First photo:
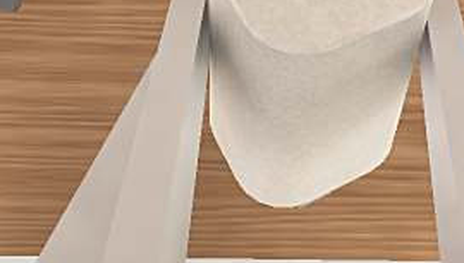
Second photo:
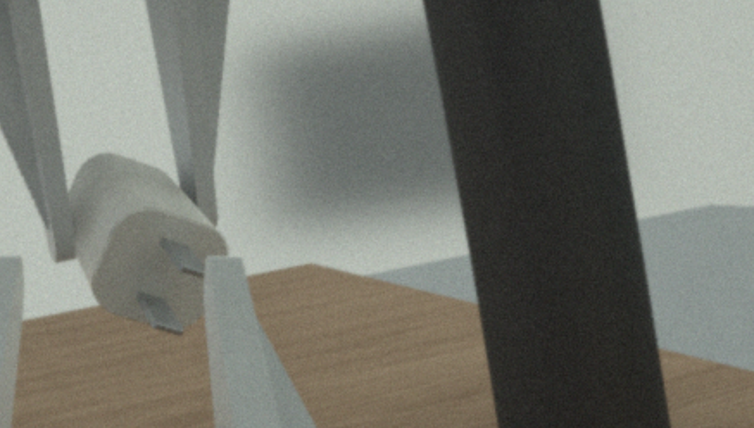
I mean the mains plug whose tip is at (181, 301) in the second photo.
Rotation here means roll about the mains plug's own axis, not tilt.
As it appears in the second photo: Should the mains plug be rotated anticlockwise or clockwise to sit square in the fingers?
anticlockwise
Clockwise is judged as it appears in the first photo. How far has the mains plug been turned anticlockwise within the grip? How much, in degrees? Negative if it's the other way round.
29
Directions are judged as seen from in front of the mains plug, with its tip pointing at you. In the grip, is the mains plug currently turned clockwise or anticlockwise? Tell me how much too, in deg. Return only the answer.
29 degrees clockwise
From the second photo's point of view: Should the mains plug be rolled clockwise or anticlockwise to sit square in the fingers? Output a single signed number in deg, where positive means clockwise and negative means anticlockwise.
-29
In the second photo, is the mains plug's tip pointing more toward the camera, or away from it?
toward
